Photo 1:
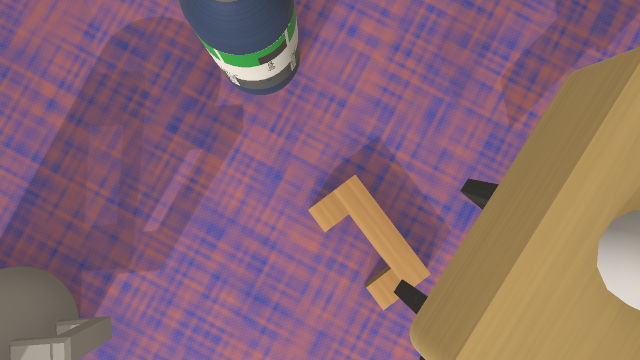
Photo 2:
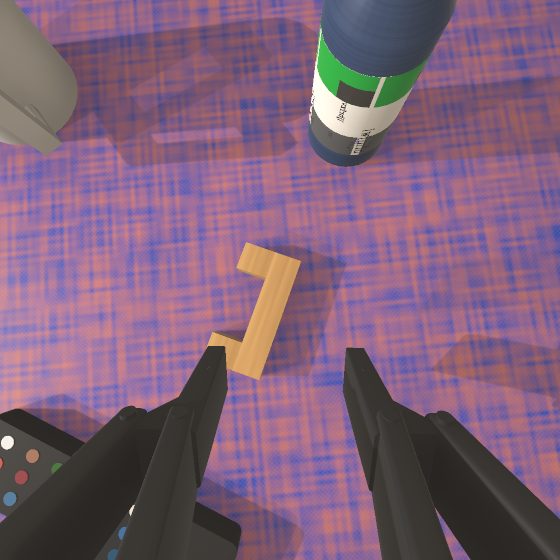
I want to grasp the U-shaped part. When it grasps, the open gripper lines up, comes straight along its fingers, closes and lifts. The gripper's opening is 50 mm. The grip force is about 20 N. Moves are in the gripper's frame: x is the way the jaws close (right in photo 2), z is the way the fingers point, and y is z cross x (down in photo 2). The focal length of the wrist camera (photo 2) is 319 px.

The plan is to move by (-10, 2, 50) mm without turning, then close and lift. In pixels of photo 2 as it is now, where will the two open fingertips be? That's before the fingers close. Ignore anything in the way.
(225, 321) and (311, 322)

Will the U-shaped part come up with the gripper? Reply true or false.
false

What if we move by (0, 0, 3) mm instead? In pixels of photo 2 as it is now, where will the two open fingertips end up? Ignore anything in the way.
(228, 364) and (343, 366)

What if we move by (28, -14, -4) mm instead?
(292, 345) and (418, 347)
